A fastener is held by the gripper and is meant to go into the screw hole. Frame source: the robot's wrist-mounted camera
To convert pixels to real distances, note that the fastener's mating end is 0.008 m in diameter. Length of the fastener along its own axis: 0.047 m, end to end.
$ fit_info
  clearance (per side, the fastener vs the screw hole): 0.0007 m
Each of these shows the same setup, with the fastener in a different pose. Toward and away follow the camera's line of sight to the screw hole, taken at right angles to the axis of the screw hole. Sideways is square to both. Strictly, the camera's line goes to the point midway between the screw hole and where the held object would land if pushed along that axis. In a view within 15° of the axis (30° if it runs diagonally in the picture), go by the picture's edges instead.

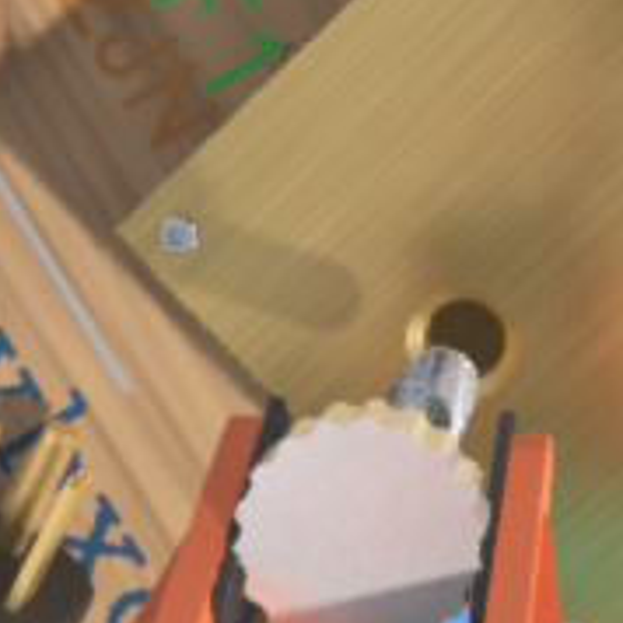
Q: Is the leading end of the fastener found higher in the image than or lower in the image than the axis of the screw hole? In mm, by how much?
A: 0.0 mm
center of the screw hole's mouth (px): [462, 344]
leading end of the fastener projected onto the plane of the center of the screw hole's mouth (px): [462, 344]

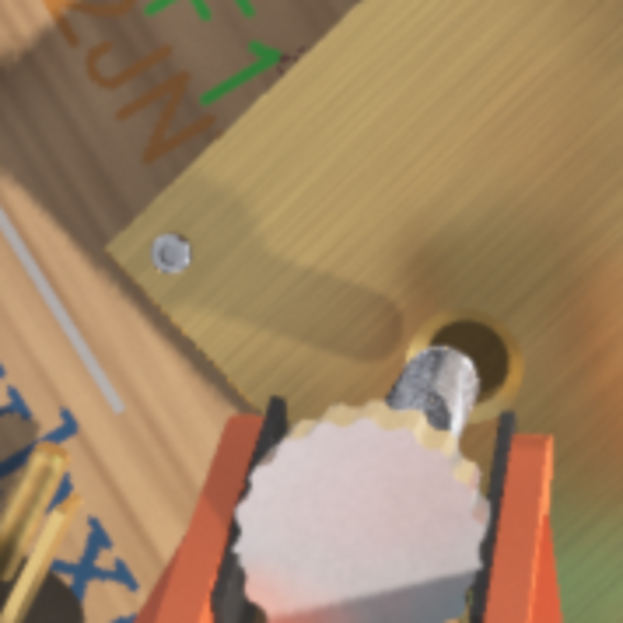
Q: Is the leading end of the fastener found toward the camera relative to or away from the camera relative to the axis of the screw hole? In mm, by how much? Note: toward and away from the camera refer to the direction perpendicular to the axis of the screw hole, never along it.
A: toward, 0.4 mm
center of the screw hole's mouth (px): [464, 366]
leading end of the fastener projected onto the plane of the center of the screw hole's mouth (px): [454, 357]

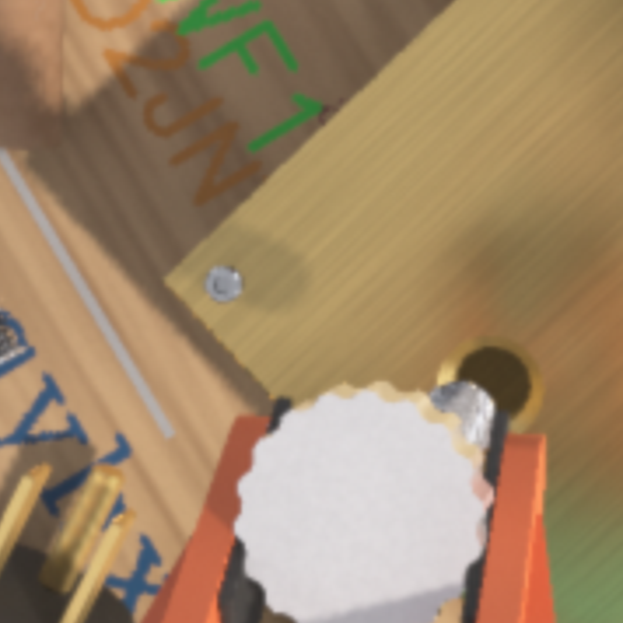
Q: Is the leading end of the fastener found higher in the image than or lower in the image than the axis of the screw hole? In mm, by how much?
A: higher, 3.5 mm
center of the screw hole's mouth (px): [490, 388]
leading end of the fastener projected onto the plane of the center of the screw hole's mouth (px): [493, 359]

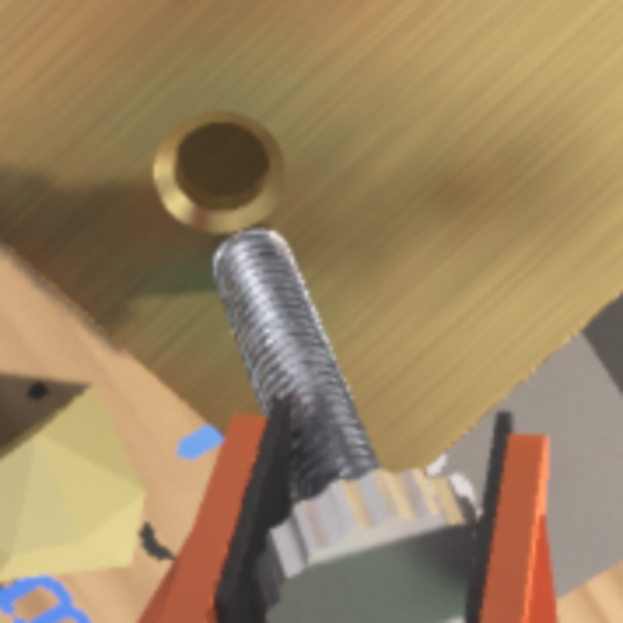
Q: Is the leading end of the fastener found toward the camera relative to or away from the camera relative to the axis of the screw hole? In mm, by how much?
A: away, 8.1 mm
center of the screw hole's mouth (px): [220, 172]
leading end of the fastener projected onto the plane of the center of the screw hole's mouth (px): [251, 254]

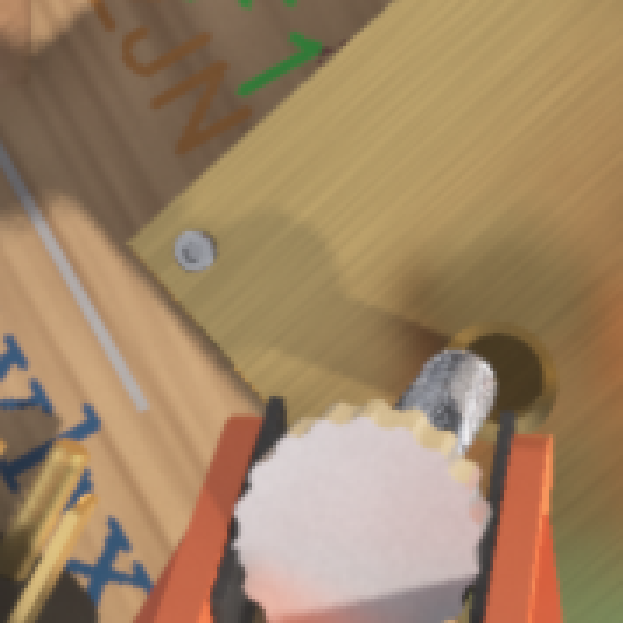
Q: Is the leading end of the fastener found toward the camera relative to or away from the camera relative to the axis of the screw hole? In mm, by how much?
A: away, 2.0 mm
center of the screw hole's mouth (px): [497, 382]
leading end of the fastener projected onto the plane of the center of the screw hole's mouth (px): [461, 381]

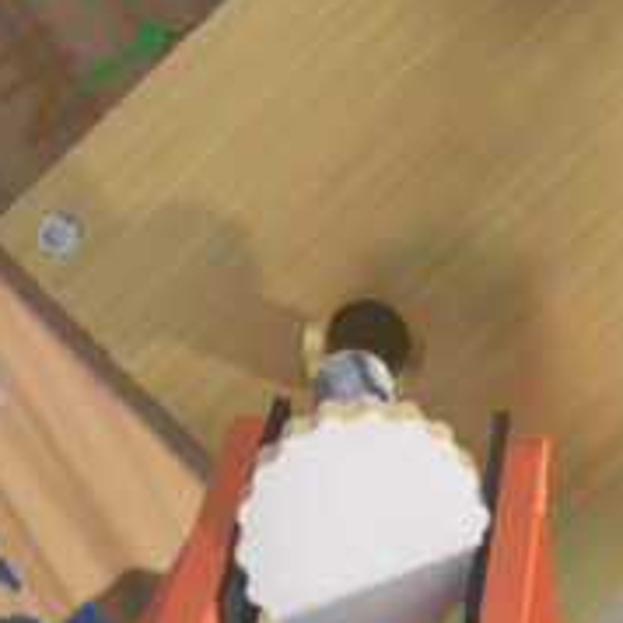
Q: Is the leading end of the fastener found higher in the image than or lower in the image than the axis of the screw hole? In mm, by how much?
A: lower, 2.5 mm
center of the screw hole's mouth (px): [364, 346]
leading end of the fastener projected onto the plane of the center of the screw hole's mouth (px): [359, 370]

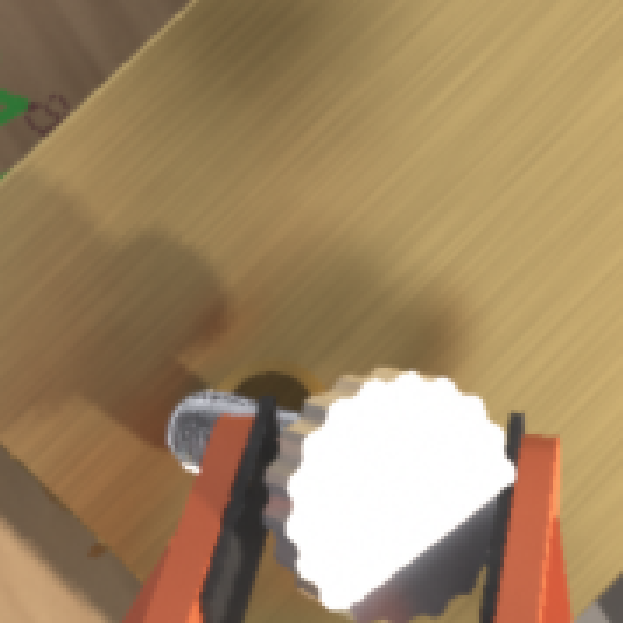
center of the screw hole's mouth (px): [270, 420]
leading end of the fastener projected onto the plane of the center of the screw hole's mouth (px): [206, 422]

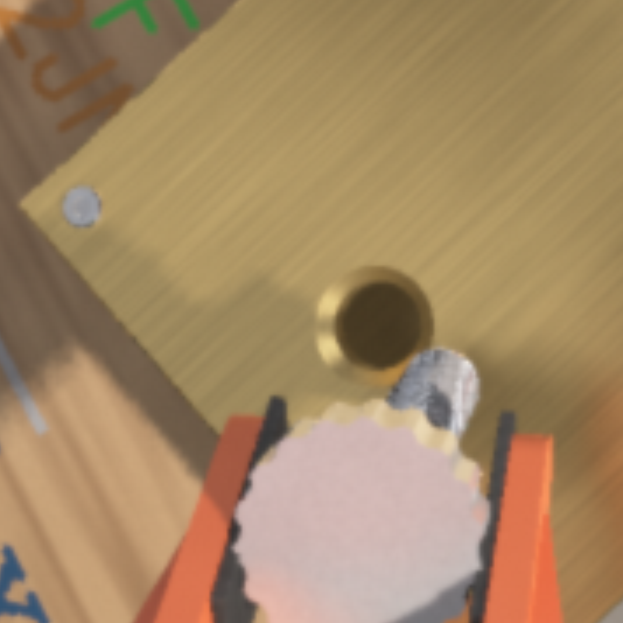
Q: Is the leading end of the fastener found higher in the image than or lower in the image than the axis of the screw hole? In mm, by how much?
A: lower, 5.7 mm
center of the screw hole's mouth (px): [374, 326]
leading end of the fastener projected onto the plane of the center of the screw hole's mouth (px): [449, 381]
